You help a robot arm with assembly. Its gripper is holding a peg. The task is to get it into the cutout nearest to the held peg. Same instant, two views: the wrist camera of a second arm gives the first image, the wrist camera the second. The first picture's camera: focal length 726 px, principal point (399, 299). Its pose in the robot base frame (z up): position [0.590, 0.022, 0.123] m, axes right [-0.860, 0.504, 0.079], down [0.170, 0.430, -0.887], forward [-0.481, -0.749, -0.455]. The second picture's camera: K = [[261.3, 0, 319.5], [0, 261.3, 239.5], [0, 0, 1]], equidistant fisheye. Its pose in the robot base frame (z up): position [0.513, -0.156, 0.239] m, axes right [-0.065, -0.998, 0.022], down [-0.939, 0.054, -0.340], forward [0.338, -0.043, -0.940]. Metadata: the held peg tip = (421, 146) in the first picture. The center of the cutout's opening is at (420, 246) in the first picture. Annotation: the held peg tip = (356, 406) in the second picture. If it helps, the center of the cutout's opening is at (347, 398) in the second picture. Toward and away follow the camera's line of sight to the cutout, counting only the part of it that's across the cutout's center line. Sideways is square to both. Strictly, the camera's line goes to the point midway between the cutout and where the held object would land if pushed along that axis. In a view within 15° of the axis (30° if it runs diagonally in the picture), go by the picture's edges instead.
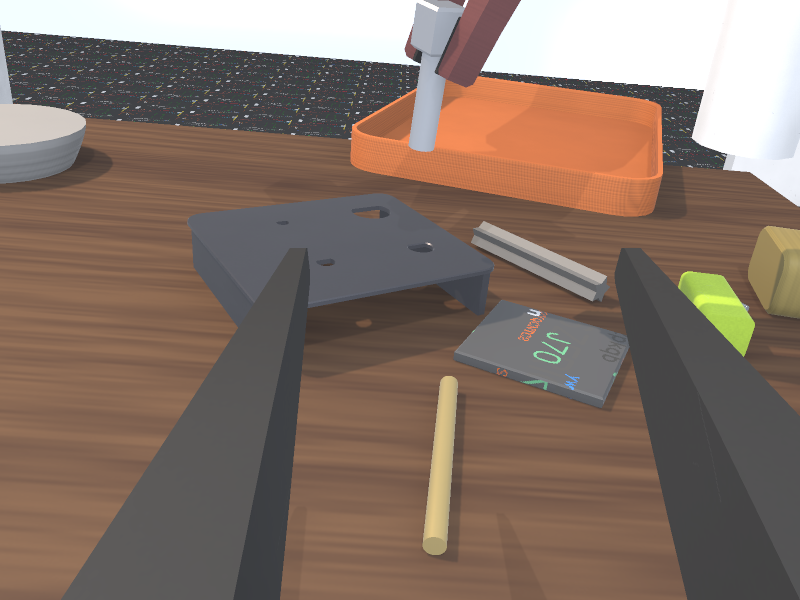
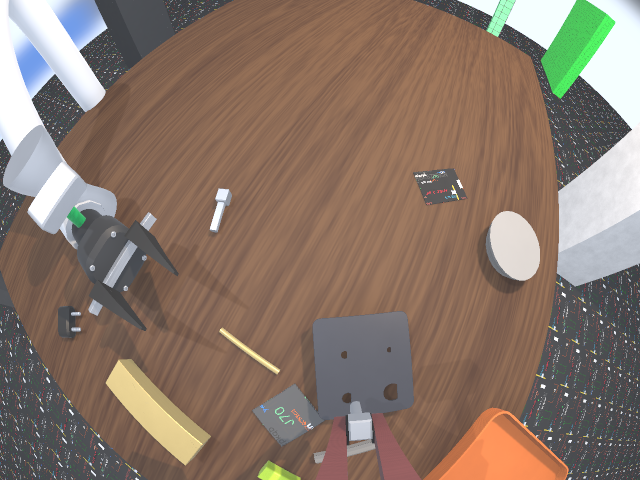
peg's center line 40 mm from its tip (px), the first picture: (440, 24)
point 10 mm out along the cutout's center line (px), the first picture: (423, 221)
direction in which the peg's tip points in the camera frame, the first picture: [-0.14, 0.84, 0.53]
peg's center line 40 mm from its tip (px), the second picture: (359, 427)
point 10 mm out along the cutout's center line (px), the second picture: (349, 401)
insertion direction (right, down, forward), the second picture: [-0.02, 0.34, 0.94]
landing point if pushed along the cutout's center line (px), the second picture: (349, 394)
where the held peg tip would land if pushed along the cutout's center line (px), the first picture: (411, 246)

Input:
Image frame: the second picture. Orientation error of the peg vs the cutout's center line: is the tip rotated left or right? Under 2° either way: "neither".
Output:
right

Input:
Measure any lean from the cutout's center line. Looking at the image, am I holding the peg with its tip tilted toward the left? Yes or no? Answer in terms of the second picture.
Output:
No

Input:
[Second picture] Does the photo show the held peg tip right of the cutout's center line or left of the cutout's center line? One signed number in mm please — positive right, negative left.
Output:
+2.4

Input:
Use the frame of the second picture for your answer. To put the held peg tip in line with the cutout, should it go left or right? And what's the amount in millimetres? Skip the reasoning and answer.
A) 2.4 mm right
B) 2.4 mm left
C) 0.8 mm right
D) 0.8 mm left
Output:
B

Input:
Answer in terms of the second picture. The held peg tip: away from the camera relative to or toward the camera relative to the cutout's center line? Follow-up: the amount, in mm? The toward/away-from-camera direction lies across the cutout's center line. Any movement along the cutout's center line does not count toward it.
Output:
toward, 2.3 mm
